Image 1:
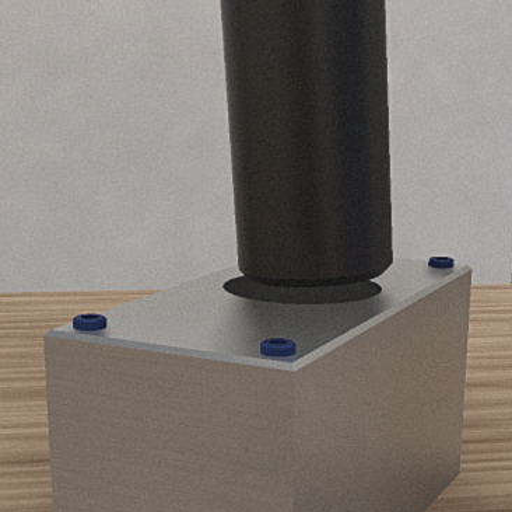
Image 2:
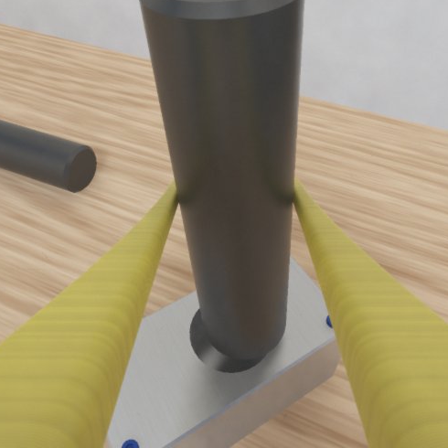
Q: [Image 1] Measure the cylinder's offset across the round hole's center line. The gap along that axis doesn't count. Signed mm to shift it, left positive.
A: 2.7 mm
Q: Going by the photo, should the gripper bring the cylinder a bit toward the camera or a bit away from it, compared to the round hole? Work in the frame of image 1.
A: A bit toward the camera, 5.1 mm.
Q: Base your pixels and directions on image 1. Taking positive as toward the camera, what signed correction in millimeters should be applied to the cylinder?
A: +5.1 mm
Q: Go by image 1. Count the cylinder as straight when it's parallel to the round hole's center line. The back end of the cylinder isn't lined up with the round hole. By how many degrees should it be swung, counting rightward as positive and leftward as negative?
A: +4°
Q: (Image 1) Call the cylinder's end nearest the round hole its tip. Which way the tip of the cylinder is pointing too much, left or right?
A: It points too much to the right.
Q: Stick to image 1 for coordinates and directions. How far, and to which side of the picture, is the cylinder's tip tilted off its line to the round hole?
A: 4° to the right
